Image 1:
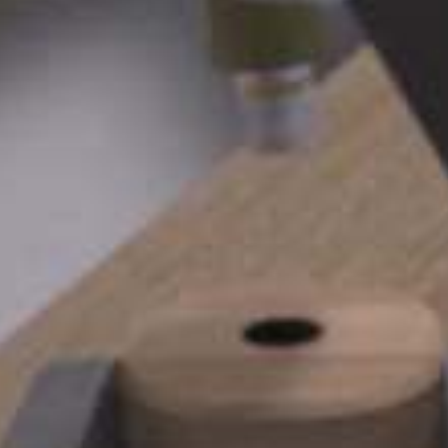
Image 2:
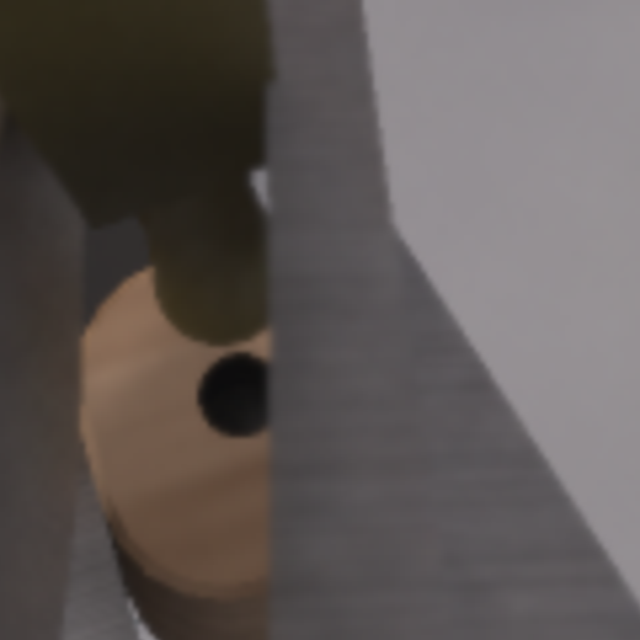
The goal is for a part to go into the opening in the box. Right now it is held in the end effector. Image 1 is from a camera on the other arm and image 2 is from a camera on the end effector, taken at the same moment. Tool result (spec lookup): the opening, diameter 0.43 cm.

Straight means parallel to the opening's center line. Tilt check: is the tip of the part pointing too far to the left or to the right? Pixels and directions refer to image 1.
right
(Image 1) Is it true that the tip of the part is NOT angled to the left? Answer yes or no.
yes
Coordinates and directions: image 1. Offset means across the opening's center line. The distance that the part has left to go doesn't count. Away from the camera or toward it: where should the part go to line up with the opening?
Toward it
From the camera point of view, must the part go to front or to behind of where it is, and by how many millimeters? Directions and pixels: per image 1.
To front, 0.9 mm
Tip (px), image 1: (283, 143)
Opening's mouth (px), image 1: (282, 332)
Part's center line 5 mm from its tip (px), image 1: (270, 49)
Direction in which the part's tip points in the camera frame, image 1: [0.11, 0.94, 0.31]
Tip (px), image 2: (234, 303)
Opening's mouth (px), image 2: (240, 394)
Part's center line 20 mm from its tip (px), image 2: (182, 162)
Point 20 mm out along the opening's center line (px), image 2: (224, 240)
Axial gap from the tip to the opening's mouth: 9.9 mm
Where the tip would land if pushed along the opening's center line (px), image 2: (241, 374)
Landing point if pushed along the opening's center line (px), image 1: (290, 325)
